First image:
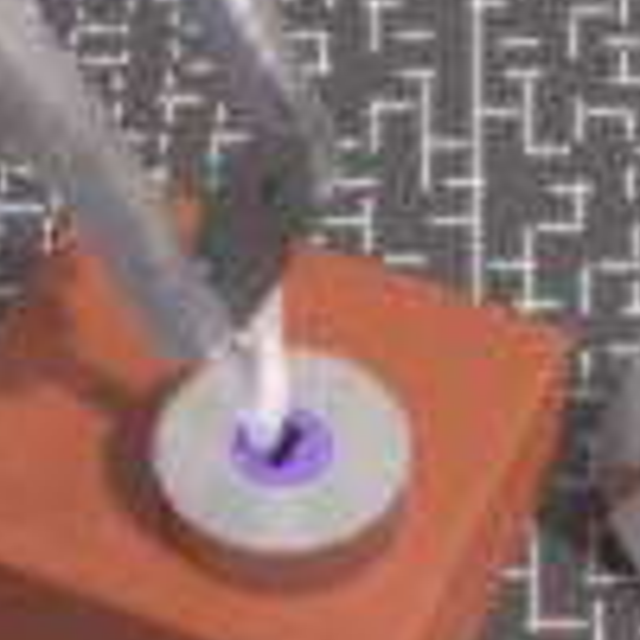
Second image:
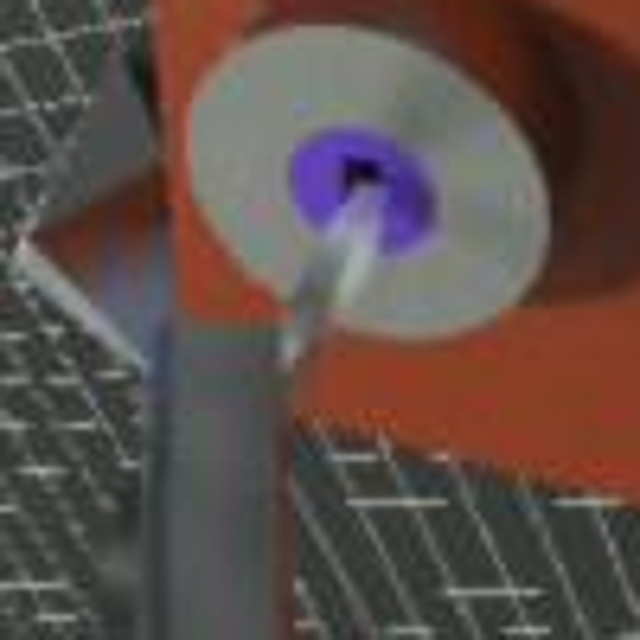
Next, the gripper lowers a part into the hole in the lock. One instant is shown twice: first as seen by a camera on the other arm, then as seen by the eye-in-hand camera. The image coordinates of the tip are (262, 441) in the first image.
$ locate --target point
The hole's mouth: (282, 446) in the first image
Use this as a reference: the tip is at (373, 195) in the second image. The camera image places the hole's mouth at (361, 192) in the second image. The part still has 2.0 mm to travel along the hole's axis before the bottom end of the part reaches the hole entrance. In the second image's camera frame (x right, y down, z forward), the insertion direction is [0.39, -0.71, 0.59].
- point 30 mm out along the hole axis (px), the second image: (214, 456)
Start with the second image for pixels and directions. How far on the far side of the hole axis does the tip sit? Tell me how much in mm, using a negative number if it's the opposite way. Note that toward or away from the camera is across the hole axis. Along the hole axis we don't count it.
-2.3
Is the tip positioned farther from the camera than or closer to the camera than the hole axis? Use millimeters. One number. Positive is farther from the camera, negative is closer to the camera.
-2.3
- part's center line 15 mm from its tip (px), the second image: (304, 322)
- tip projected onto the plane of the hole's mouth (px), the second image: (382, 179)
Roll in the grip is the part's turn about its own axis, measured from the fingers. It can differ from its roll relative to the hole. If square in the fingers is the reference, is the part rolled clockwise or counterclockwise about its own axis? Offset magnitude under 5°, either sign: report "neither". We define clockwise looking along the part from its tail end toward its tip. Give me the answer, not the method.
neither
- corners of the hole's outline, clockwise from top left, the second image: (341, 153), (380, 162), (379, 230), (342, 221)
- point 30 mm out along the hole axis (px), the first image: (277, 277)
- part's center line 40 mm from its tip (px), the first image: (251, 204)
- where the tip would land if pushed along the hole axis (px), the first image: (263, 452)
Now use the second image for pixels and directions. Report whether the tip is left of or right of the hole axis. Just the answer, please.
right
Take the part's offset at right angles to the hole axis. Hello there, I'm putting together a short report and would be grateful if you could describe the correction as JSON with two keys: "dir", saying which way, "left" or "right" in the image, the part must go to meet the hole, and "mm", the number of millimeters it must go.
{"dir": "left", "mm": 1.0}
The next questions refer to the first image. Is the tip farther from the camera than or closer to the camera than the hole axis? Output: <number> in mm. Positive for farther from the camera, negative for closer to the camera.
-0.8
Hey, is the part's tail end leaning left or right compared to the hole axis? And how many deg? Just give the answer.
0°
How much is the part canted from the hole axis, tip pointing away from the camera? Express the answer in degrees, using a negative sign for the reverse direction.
0
